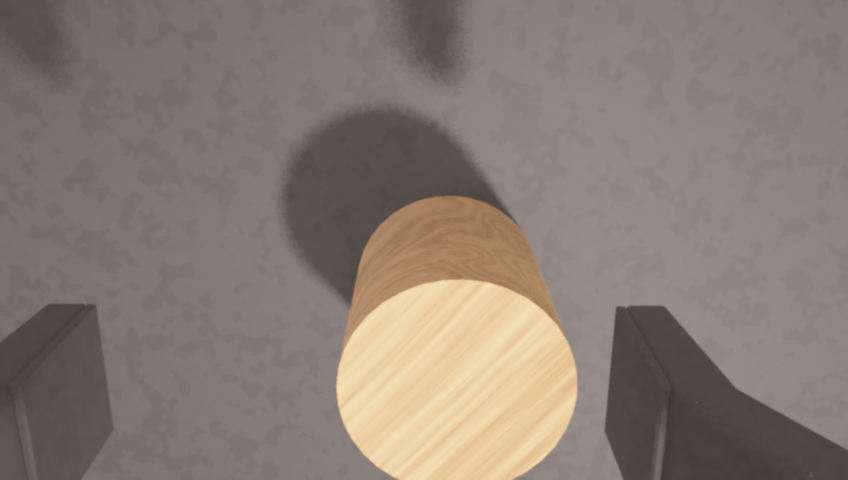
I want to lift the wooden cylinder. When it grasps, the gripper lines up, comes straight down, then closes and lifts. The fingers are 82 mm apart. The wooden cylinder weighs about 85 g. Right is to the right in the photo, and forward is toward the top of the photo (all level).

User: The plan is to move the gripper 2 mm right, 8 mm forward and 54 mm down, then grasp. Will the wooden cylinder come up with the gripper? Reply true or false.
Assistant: false

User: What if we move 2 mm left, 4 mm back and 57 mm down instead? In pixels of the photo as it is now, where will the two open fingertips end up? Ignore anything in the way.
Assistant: (189, 265) and (544, 266)

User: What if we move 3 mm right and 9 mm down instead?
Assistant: (140, 342) and (613, 344)

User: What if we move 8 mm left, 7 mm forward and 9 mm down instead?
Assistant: (77, 307) and (556, 308)
